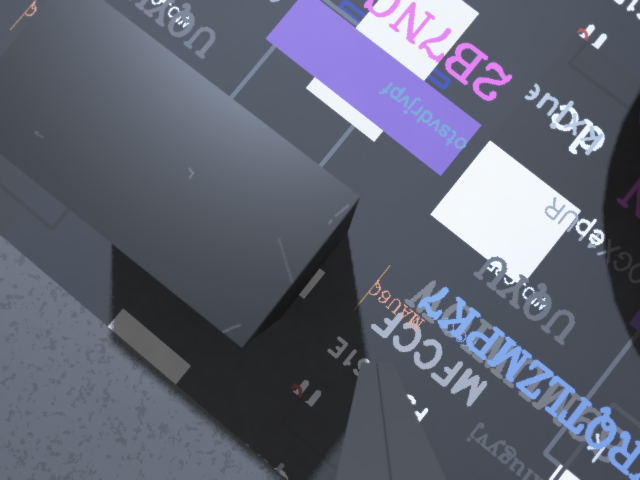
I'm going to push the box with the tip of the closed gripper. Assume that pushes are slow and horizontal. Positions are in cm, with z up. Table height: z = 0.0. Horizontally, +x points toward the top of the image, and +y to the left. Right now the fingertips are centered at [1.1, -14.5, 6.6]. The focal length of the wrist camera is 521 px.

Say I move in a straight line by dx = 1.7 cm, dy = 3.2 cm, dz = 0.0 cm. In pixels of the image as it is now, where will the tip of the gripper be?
[238, 311]

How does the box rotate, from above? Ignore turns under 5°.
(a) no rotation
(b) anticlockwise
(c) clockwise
c
